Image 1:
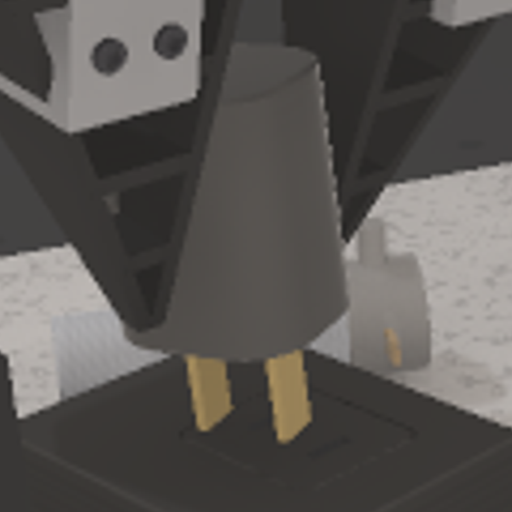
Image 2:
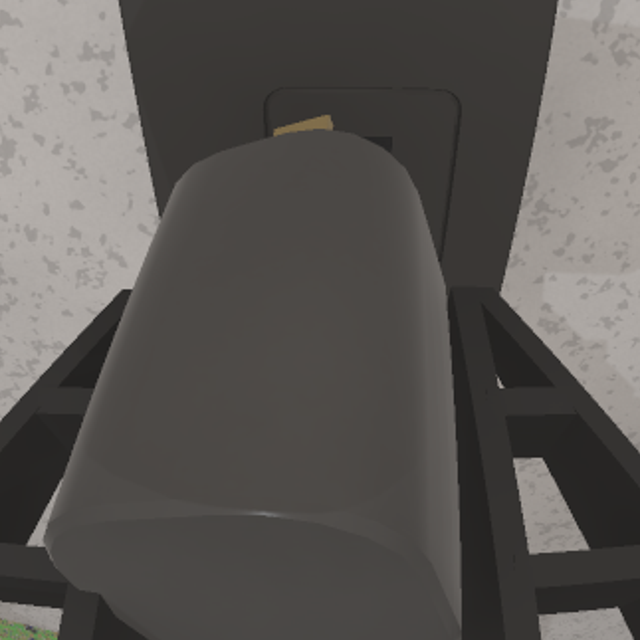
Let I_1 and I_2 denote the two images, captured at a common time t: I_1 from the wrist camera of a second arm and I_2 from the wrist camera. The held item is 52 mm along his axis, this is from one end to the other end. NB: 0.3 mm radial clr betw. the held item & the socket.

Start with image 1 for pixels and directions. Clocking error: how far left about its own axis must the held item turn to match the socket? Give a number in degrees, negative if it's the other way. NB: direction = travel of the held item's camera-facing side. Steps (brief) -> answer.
Across its leading end, its midline runs from [211, 420] to [299, 432]
Matched to the socket, that would run from [222, 413] to [289, 440]
So it's rolled about 19° right
=> 19
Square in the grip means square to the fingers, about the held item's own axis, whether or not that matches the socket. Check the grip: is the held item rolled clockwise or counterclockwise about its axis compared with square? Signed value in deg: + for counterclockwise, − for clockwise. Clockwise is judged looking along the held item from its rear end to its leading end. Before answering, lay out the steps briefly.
Across its leading end, its midline runs from [211, 420] to [299, 432]
Square in the fingers, that would run from [222, 413] to [289, 440]
So it's rolled about 18° counterclockwise
=> 18
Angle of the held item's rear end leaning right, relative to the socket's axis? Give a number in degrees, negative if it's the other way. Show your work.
Leading end at [255, 426]
30 mm back along its center line: [223, 226]
If it were straight, that would be at [237, 223]
The difference has a component of 14.6 px left
At about 7.72 px/mm, that's 14.6 / 7.72 = 1.9 mm
Its rear end leans asin(1.9 / 30) = 4° that way, so its leading end points right
=> -4
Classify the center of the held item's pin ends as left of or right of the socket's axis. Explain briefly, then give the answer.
Leading end at [255, 426], socket at [298, 433]
Gap along the axis ≈ 1.7 mm
Pushed straight in, it lands at [256, 437]
Its miss has a component of 42.4 px left
Scale that way ≈ 7.36 px/mm
Offset = 42.4 / 7.36 = 5.8 mm
=> Left
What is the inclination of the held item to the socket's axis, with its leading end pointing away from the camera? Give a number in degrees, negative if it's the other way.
1
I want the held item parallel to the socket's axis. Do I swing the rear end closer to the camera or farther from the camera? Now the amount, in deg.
Farther, 1 degree
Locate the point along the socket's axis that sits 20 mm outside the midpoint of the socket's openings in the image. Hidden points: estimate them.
[288, 301]
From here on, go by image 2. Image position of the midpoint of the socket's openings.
[360, 189]
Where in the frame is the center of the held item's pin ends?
[323, 171]
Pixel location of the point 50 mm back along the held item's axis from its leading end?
[266, 597]
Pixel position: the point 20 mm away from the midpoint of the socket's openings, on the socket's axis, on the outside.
[366, 307]
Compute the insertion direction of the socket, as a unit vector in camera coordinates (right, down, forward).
[0.05, -0.74, 0.67]
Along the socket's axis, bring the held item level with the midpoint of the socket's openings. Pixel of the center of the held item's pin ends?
[323, 163]
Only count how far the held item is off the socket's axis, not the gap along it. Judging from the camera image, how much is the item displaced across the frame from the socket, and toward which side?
4.4 mm toward the left
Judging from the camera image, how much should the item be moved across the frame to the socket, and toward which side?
4.4 mm toward the right
